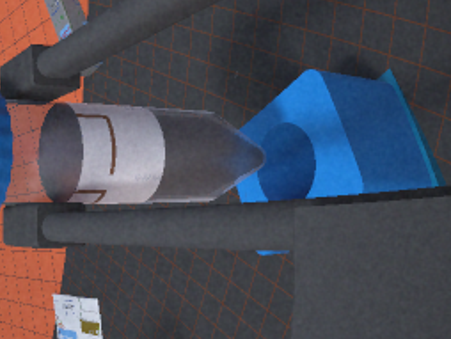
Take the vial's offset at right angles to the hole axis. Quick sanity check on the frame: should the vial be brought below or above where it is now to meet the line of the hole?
Below
